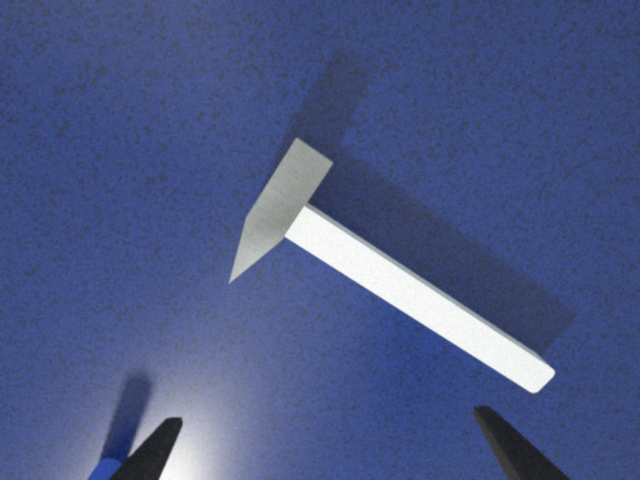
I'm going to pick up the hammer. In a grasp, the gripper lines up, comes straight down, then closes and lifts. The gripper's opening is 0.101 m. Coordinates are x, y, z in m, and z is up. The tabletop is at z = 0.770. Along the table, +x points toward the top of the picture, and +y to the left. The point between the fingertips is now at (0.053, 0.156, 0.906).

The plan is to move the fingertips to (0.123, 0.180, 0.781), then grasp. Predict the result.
It swings in the fingers, since they grip too far from its center of mass.
